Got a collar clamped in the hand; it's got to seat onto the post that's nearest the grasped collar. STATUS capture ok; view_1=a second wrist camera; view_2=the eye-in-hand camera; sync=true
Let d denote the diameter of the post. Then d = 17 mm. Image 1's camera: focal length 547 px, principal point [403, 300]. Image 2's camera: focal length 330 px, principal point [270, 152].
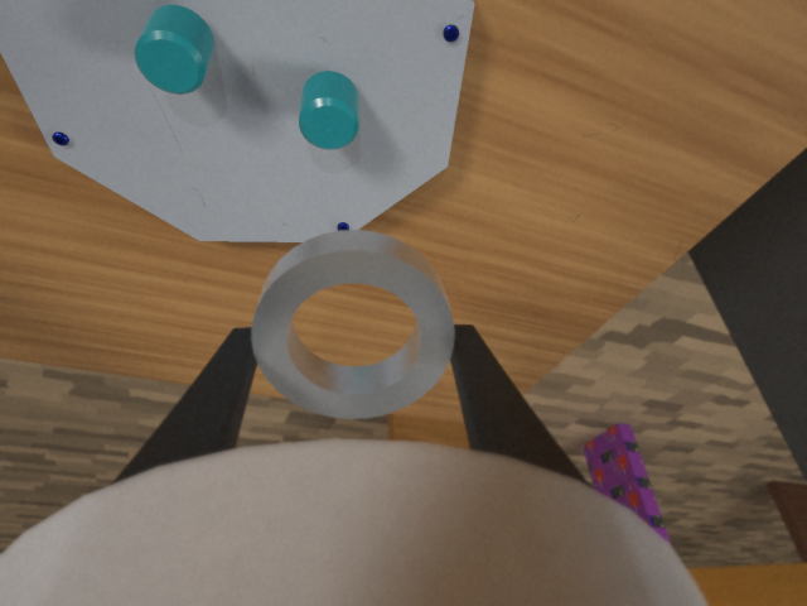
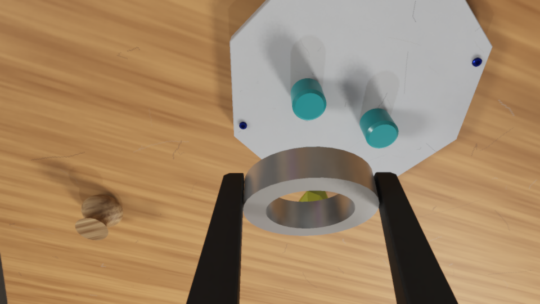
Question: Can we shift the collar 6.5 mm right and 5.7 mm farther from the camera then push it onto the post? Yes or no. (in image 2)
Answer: No. Swing the collar's tail end 5 deg right and 21 deg closer to the camera, pivoting on its leading end. Then make that move, and slide it straight on.
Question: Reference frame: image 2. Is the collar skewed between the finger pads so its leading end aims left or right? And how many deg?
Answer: 0 deg
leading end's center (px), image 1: [354, 316]
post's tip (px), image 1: [328, 127]
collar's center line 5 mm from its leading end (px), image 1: [354, 328]
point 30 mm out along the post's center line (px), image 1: [324, 198]
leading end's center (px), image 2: [307, 182]
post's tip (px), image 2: [309, 106]
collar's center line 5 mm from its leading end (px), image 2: [308, 196]
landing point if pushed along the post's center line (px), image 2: [294, 98]
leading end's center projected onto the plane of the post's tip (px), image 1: [355, 140]
